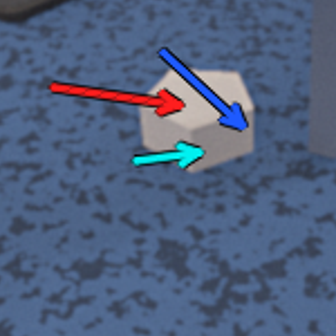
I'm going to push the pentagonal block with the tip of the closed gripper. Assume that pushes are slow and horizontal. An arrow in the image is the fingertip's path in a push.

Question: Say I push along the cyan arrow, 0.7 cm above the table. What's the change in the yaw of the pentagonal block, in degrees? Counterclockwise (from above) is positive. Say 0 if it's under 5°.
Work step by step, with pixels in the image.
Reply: The push goes from (136, 161) to (198, 152).
In the image, it goes mostly right.
The center of mass is at (199, 117).
The push's line passes below the center of mass.
Pushing right, below the center of mass, turns it counterclockwise.
Answer: 30
